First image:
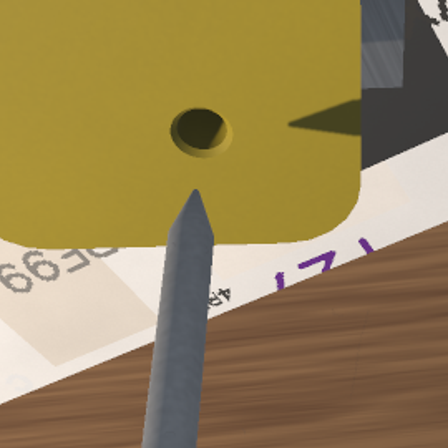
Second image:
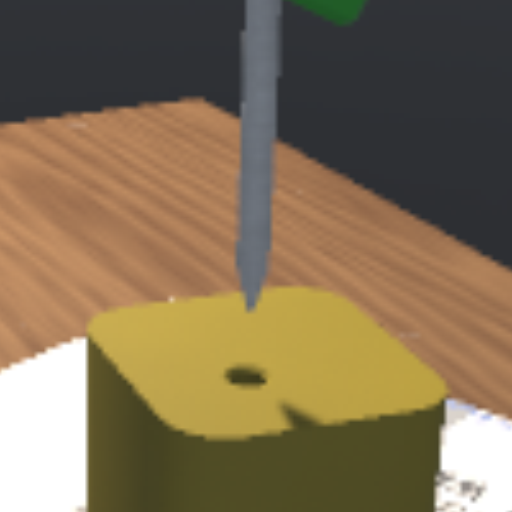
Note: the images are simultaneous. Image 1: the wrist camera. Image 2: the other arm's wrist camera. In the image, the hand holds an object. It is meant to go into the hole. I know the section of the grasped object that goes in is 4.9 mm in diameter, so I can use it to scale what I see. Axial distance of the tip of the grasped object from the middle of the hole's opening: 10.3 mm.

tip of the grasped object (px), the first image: [195, 191]
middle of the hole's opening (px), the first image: [201, 133]
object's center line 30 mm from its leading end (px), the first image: [173, 403]
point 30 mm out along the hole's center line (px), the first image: [182, 323]
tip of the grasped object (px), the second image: [250, 312]
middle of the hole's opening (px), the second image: [247, 376]
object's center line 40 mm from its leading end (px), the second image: [261, 49]
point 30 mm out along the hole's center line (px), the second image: [256, 186]
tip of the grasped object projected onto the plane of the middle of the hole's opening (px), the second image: [247, 376]
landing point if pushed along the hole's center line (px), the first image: [201, 133]

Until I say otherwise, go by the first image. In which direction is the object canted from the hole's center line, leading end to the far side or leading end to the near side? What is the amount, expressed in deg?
0°

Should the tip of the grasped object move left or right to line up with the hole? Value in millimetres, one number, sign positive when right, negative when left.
0

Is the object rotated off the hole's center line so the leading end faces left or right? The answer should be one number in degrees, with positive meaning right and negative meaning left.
0
